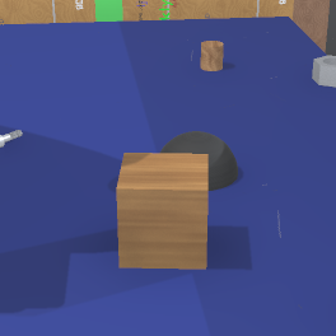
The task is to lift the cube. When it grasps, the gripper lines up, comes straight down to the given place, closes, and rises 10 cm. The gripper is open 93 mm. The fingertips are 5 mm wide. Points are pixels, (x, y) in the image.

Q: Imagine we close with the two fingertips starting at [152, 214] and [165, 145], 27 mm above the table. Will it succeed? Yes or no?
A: No
